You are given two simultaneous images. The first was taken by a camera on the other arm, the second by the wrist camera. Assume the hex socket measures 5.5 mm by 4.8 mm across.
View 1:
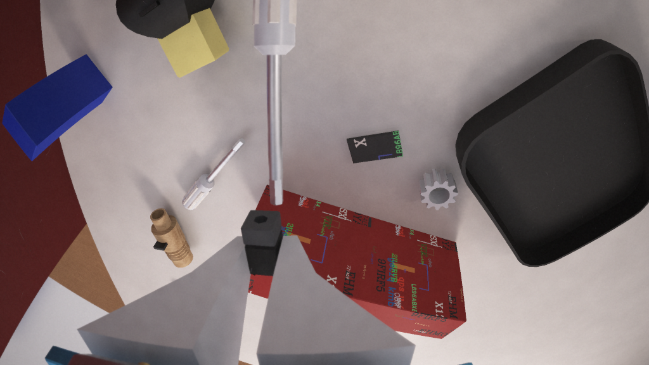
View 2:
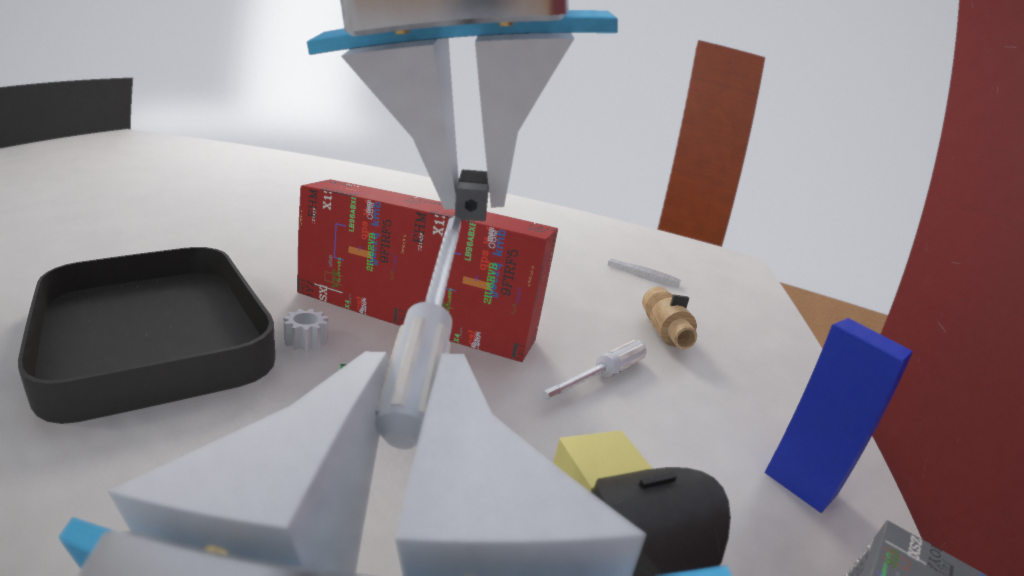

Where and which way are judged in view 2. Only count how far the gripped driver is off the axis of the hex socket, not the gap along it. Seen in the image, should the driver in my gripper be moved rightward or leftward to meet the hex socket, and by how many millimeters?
Rightward, 4.6 mm
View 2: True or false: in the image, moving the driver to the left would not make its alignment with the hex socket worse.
False
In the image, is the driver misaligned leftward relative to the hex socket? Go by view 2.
Yes
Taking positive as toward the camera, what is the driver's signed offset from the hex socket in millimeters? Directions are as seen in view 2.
-5.9 mm
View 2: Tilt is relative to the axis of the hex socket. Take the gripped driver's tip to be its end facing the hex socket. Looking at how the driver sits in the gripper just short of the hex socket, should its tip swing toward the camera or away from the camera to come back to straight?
Its tip should swing 6° away from the camera.
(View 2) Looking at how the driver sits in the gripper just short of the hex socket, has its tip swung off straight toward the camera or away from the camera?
Its tip has swung 6° toward the camera.
